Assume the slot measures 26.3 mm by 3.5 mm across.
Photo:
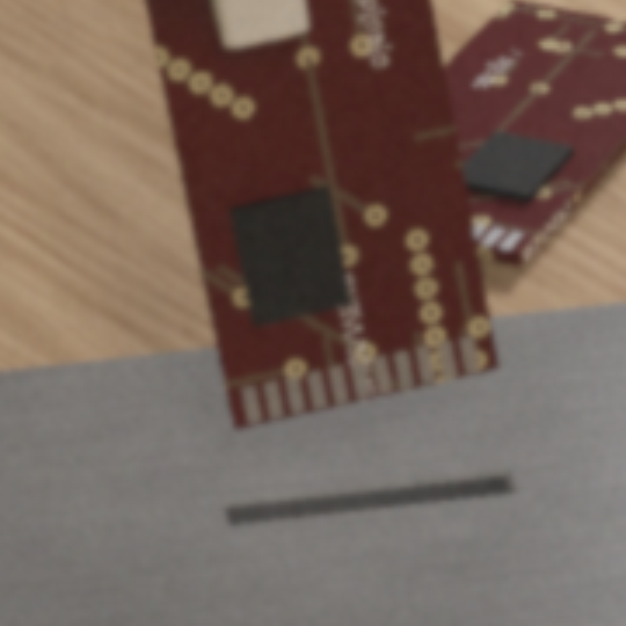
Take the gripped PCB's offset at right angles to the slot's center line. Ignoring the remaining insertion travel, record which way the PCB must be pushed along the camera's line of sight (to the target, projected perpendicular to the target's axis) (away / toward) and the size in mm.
Away, 4.8 mm
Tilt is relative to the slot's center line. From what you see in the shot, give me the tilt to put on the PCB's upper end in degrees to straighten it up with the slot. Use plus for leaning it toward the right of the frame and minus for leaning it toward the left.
9°
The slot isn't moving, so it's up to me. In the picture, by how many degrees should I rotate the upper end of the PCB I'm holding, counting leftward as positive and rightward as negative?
-9°
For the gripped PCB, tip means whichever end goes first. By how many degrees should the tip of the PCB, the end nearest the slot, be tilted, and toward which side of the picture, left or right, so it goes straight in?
9° to the left
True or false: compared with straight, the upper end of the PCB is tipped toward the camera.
False
